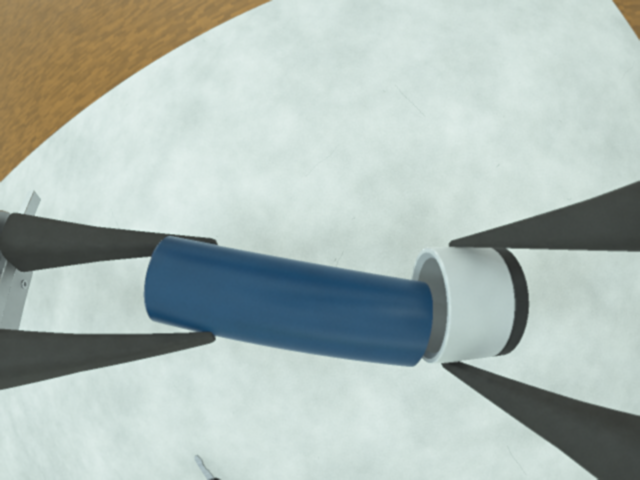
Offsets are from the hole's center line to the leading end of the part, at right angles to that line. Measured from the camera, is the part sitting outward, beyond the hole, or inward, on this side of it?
Outward
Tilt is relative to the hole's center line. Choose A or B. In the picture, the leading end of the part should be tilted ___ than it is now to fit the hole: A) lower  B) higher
B
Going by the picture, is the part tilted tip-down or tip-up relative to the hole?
tip-down
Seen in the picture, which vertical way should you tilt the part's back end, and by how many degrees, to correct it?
Down, 10.2°
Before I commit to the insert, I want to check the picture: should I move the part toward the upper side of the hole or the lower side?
Move it toward the upper side in the picture.
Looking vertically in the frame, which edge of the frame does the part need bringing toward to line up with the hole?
The top edge
